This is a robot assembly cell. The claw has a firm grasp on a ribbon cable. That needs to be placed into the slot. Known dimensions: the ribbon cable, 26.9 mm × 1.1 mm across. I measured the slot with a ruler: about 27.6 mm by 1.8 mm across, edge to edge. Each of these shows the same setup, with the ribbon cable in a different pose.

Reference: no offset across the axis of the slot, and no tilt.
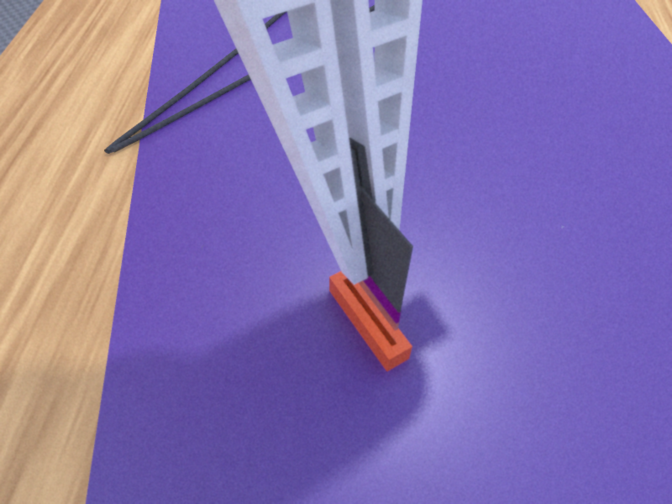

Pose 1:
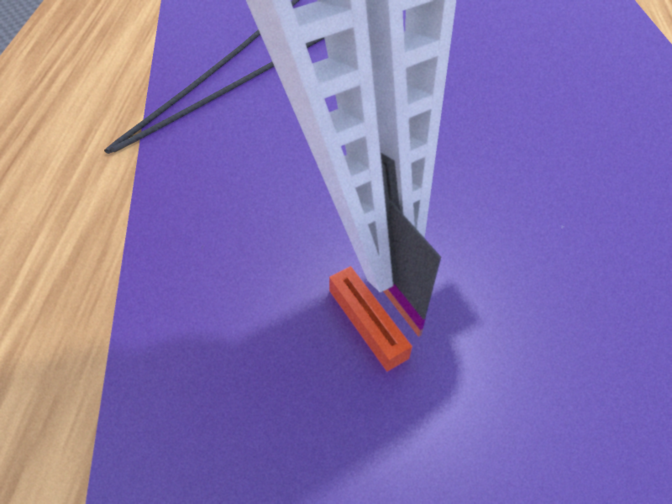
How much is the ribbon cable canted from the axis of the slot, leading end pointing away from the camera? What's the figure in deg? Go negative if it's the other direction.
0

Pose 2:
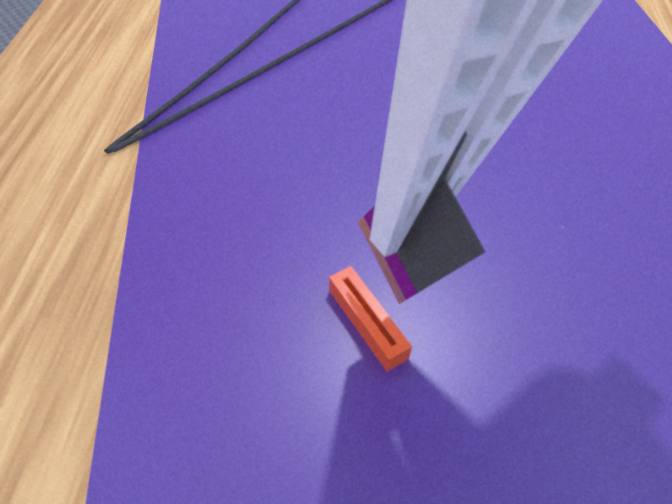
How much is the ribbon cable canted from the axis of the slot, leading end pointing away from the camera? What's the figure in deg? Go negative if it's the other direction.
10

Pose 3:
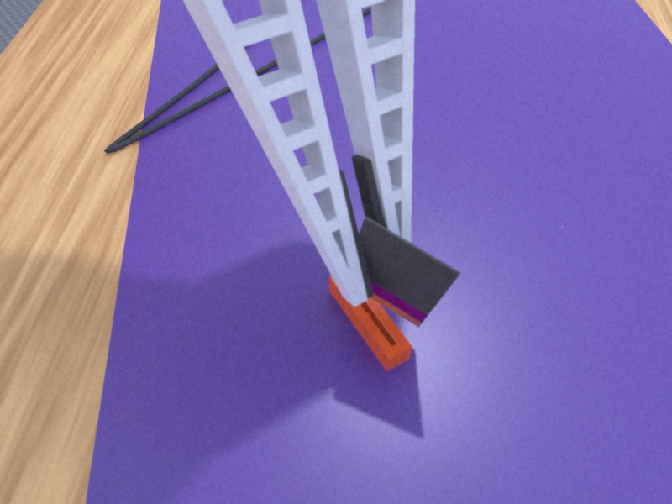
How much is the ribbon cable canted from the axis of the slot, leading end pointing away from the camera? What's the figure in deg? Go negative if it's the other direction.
9

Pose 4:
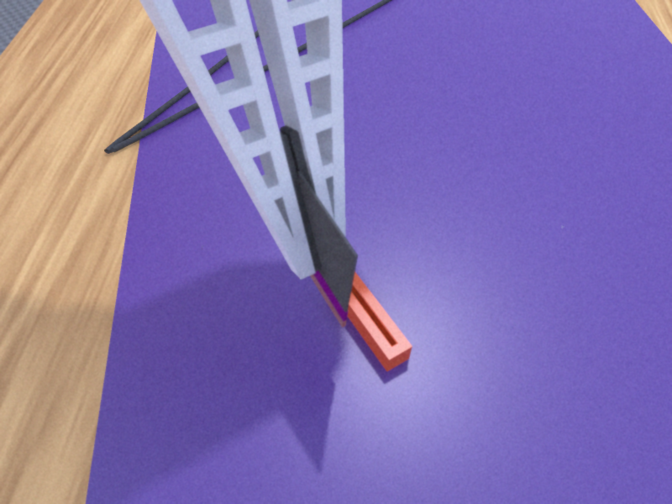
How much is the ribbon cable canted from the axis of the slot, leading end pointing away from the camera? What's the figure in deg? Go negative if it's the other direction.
6

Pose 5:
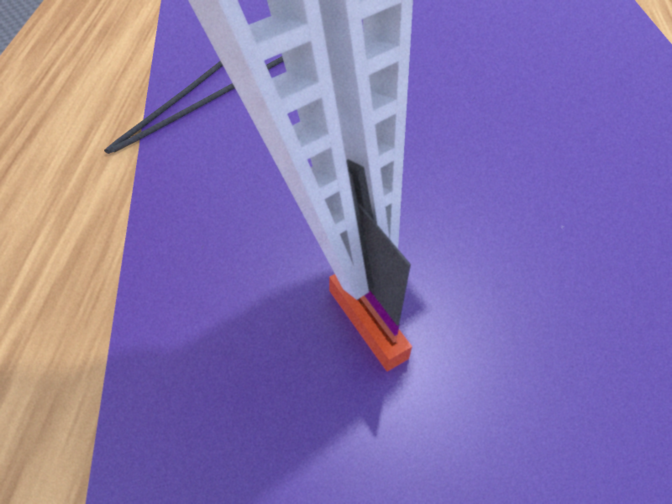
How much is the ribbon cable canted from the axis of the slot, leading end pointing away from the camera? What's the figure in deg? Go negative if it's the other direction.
0

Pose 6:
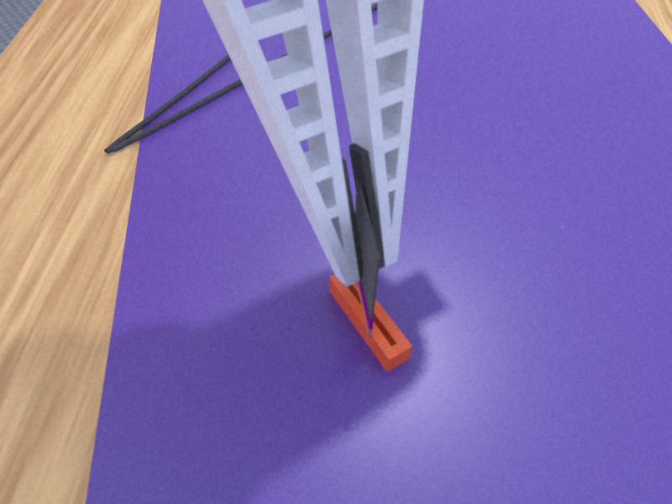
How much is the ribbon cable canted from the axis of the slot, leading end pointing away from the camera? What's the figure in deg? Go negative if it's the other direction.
0

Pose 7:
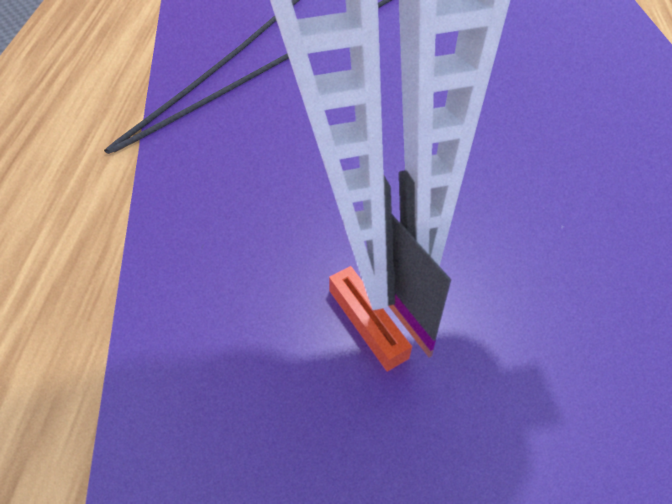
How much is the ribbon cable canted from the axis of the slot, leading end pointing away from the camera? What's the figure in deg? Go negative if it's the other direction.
0
